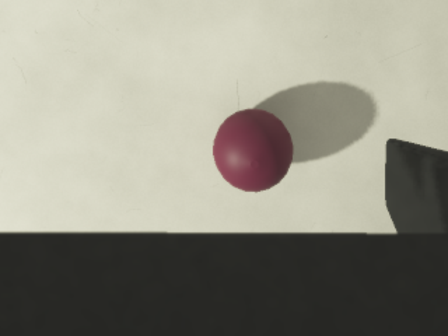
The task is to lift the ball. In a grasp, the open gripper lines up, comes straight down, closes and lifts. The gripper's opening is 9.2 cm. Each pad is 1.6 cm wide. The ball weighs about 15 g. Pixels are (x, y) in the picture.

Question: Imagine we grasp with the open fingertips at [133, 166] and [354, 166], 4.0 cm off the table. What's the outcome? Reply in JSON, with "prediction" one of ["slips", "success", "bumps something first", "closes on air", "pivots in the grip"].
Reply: {"prediction": "closes on air"}
